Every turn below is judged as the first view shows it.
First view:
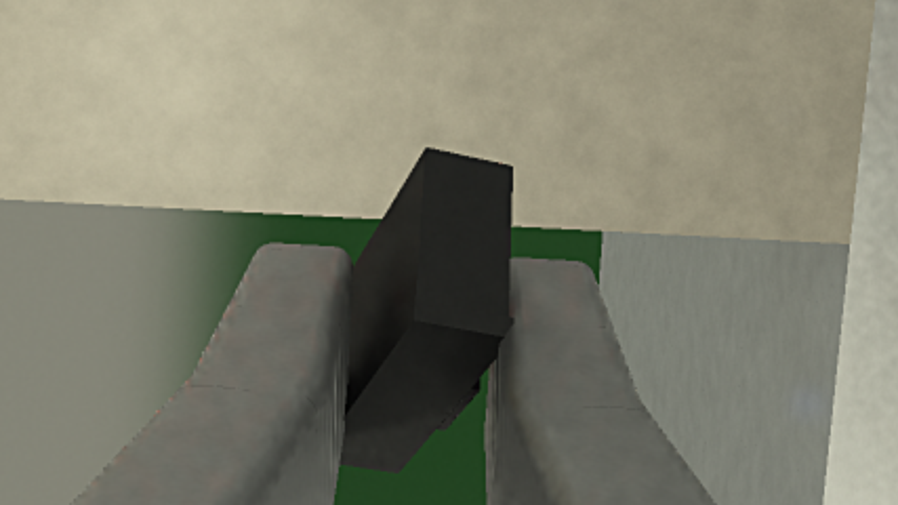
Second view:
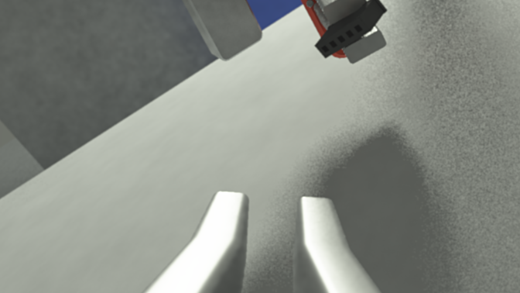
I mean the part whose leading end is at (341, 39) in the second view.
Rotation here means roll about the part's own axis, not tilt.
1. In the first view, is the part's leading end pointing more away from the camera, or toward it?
away

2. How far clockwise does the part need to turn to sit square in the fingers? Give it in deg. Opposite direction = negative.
-16
